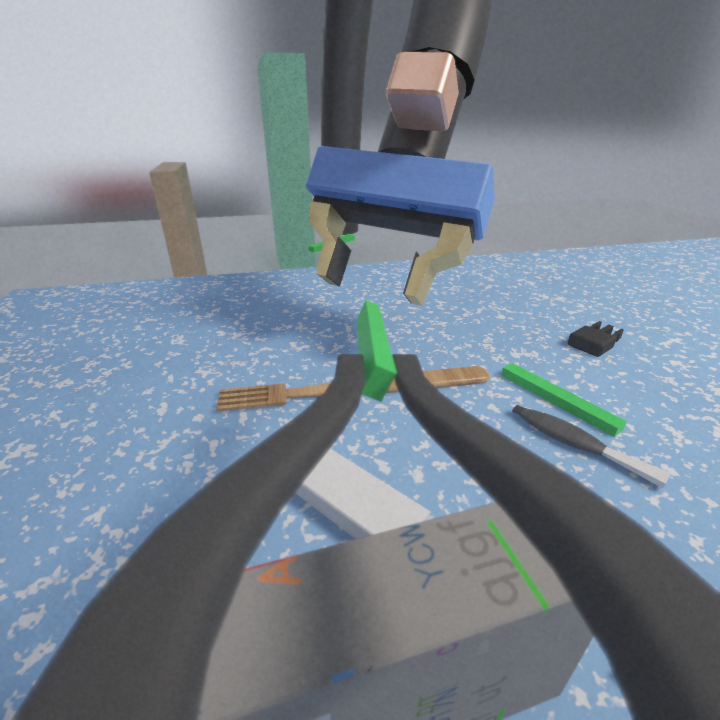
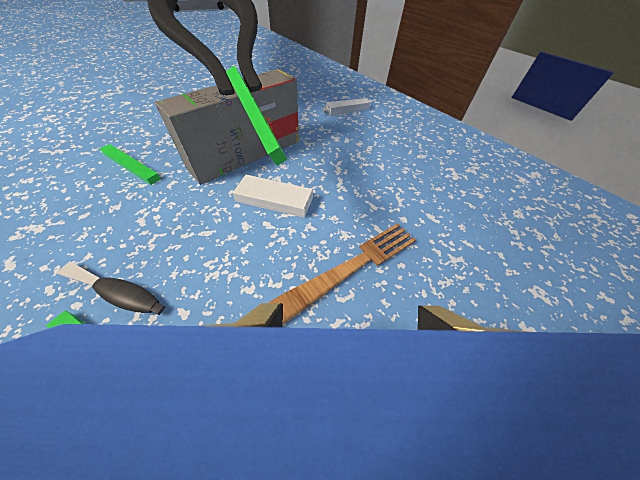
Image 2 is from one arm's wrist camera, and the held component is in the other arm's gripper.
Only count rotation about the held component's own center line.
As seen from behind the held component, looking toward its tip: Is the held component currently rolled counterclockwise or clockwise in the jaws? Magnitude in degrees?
clockwise, 25°
